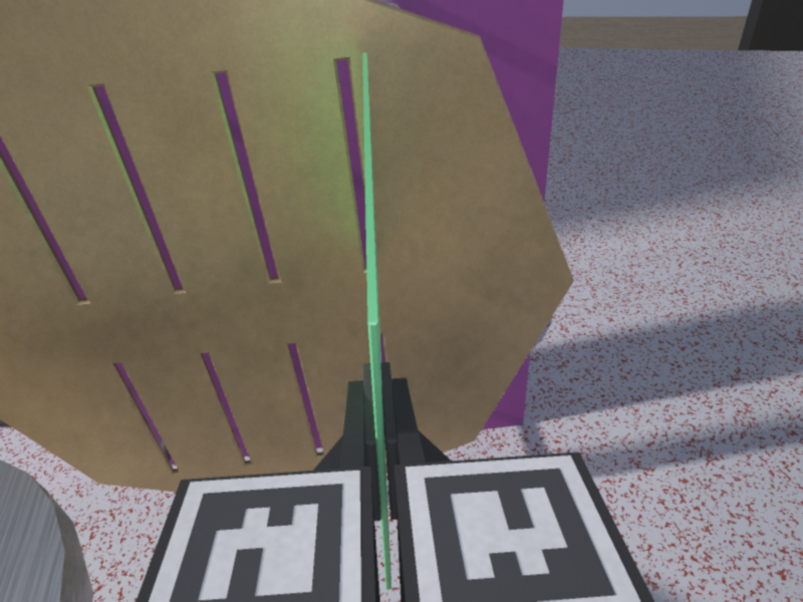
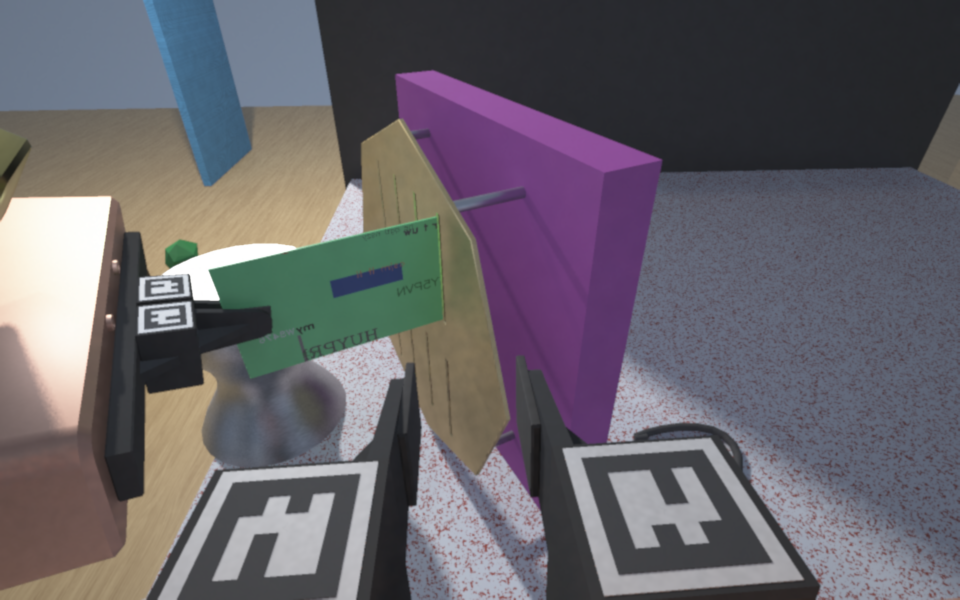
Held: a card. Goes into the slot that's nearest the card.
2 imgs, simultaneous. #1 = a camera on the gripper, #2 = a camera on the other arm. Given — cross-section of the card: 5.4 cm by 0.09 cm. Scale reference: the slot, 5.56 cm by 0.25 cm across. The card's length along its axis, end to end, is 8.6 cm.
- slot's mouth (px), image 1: (357, 178)
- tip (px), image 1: (370, 170)
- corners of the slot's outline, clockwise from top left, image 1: (336, 61), (347, 60), (374, 270), (365, 271)
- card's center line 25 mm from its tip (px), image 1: (372, 225)
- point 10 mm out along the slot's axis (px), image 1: (358, 197)
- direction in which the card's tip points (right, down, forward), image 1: [-0.05, -0.63, 0.78]
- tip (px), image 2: (440, 271)
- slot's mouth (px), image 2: (441, 272)
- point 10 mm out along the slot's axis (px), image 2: (420, 277)
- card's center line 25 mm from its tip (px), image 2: (385, 286)
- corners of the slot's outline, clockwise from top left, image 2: (436, 214), (439, 216), (445, 323), (443, 320)
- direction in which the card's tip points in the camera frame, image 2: [0.90, -0.27, 0.35]
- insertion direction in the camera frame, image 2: [0.88, -0.27, 0.38]
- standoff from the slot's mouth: 2.1 mm
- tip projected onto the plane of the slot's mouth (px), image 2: (444, 270)
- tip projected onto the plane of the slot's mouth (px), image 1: (370, 166)
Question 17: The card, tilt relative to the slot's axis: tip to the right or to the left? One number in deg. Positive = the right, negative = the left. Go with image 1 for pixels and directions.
2
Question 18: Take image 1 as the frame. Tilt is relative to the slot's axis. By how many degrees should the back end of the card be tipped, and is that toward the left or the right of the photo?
2°, toward the right.
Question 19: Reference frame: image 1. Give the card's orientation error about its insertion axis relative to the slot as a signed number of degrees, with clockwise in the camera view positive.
3°
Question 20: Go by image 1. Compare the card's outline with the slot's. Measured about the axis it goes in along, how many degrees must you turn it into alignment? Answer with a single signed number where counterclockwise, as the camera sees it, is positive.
+3 degrees
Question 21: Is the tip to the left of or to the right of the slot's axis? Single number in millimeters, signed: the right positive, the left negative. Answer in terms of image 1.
3.4
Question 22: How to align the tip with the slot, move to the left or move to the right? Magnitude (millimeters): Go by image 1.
left, 3.4 mm
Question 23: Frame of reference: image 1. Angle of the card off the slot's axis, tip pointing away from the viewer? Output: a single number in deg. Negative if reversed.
-1
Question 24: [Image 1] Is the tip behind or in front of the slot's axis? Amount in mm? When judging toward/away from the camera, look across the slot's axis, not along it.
in front, 2.9 mm
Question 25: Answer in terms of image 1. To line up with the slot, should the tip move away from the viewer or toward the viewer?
away
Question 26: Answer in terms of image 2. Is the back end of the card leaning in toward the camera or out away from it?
away
